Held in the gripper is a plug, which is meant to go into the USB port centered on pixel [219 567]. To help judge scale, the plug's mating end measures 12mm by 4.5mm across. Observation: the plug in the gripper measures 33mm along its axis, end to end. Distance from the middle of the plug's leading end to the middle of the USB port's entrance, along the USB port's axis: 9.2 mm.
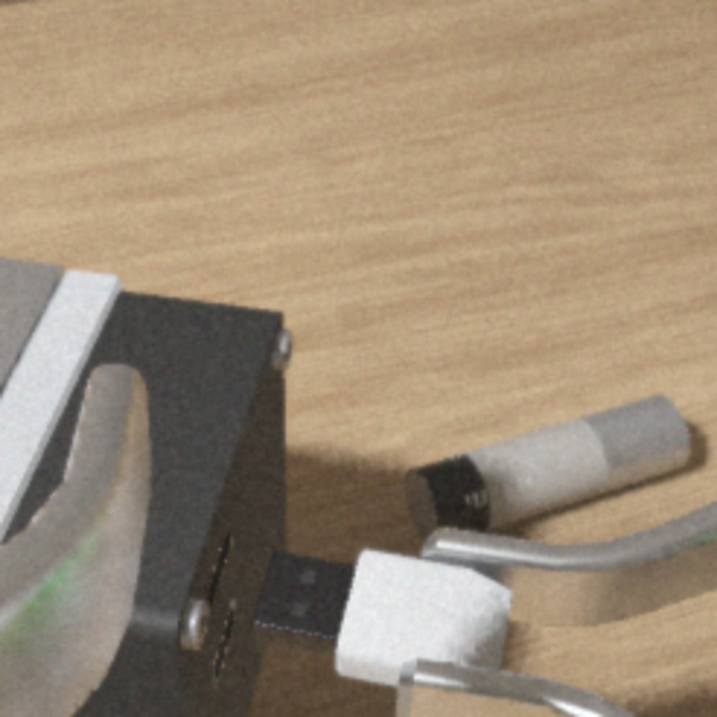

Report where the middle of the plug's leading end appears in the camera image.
(263, 594)
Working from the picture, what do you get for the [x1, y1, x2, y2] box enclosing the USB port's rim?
[208, 524, 230, 611]
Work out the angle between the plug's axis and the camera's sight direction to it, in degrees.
80
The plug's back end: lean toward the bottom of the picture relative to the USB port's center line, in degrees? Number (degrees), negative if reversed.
2
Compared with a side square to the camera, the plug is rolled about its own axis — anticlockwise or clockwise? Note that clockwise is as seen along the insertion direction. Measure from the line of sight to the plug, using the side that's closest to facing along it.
clockwise
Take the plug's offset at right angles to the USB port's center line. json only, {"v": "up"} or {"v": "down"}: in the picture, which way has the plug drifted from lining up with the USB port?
{"v": "down"}
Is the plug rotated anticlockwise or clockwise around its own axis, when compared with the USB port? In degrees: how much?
6 degrees anticlockwise
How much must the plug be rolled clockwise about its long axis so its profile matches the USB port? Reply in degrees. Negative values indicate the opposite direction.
6
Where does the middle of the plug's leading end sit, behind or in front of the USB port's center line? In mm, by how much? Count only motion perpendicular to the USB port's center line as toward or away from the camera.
Hard to tell from this view: probably between 22.0 mm in front and 12.0 mm in front. I'd look again from closer, or from another side.
